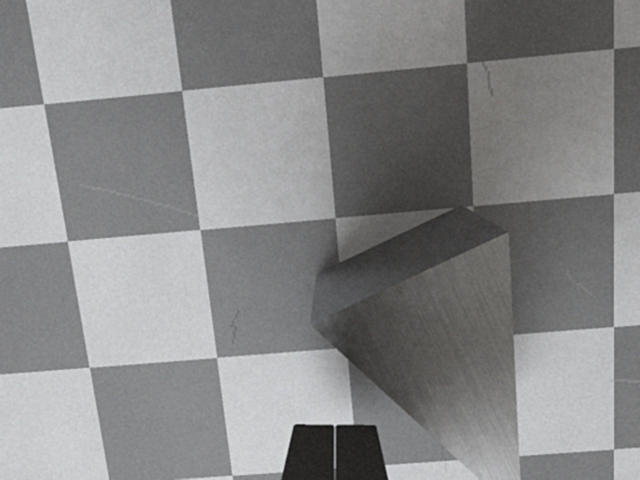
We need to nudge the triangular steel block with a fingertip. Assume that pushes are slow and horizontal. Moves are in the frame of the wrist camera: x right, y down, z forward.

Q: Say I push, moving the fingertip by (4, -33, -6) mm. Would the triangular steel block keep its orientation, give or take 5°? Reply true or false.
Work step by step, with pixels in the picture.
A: The push goes from (334, 474) to (357, 304).
In the picture, it goes mostly up.
The center of mass is at (430, 328). Projected to the push's height, it's at (438, 344).
The push's line passes left of the center of mass.
Pushing up, left of the center of mass, turns it clockwise.
Answer: false
